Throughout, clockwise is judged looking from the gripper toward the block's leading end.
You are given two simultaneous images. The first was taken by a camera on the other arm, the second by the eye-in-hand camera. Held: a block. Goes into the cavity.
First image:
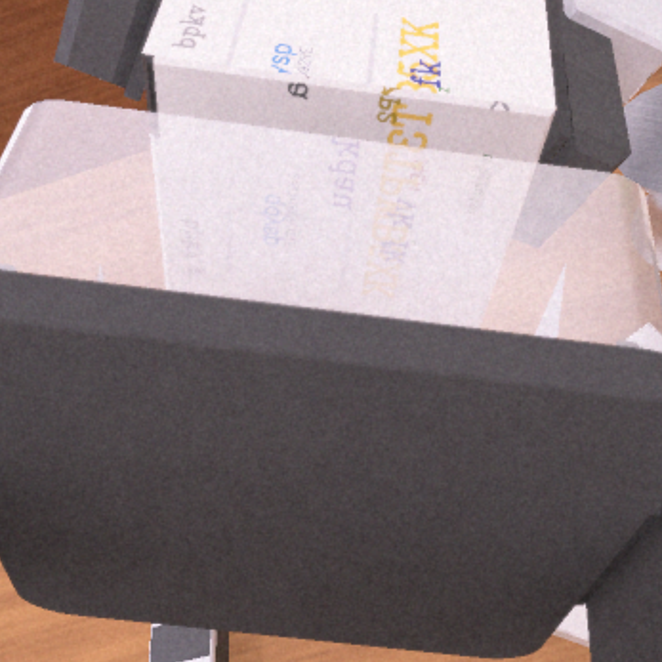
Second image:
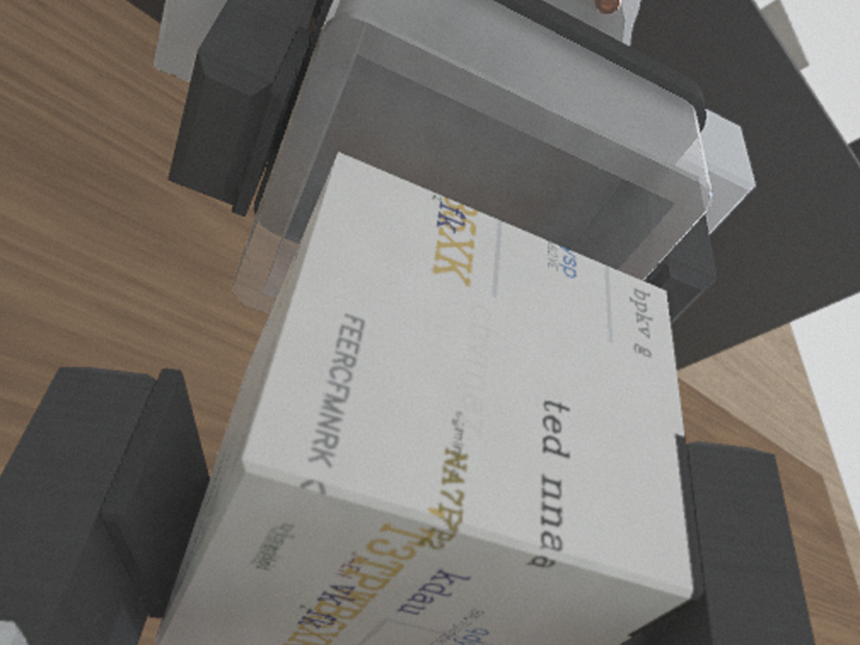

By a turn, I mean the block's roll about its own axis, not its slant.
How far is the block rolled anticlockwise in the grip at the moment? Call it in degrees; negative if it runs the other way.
-19
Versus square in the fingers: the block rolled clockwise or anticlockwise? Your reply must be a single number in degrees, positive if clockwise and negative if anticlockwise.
19
